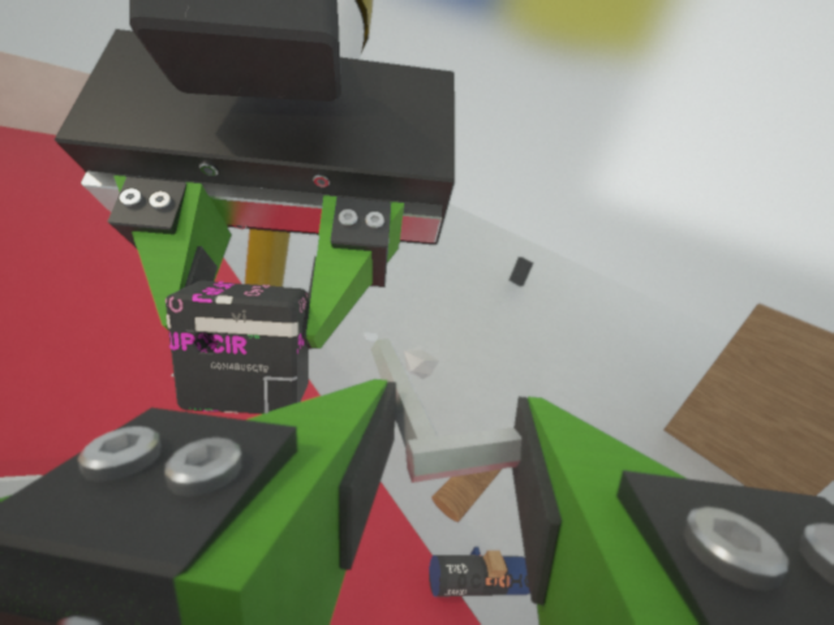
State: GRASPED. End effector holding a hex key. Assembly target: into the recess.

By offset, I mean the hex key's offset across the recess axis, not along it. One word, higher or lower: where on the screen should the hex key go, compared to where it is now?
lower

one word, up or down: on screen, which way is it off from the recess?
up

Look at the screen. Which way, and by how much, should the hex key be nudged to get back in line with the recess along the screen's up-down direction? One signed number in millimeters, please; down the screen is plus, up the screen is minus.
+0.9 mm

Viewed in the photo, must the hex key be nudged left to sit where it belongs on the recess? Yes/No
Yes

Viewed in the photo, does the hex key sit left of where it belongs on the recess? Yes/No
No

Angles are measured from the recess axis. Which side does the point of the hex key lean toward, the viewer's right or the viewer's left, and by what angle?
The viewer's left, 12°
